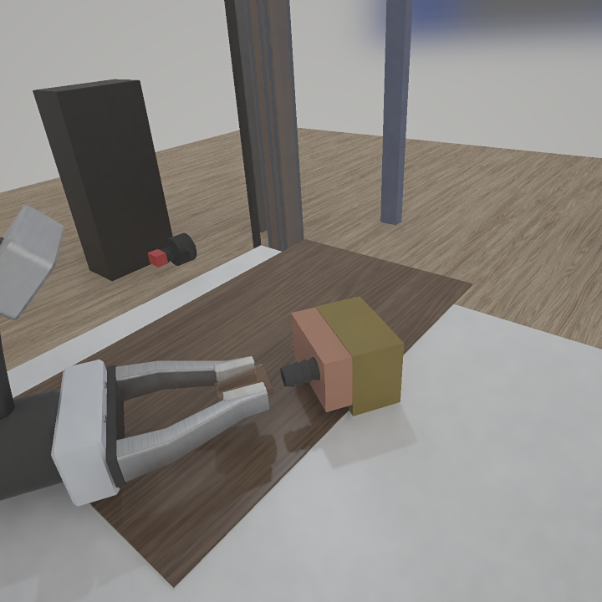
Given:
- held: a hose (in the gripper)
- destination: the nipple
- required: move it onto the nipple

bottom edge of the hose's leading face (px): [274, 392]
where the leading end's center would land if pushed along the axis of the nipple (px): [282, 374]
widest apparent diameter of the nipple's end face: 19 px
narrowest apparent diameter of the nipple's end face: 3 px
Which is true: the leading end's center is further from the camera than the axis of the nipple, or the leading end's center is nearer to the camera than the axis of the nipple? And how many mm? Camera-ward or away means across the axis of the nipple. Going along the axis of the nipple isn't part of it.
Hard to tell from this view: somewhere between 8.0 mm nearer and 8.0 mm further. I'd look again from closer, or from another side.
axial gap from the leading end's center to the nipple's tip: 10.7 mm
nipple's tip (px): [283, 377]
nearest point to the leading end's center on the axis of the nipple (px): [268, 381]
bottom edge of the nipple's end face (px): [285, 386]
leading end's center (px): [268, 377]
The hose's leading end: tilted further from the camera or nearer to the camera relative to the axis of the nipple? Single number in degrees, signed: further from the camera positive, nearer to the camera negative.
-8.7
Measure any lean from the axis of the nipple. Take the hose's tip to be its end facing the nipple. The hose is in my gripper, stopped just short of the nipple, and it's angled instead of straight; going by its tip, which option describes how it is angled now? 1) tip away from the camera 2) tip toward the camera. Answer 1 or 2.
2
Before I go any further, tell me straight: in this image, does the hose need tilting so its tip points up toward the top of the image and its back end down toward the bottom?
No
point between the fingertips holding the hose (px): [259, 381]
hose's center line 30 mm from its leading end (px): [229, 394]
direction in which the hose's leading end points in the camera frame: [0.92, -0.38, 0.13]
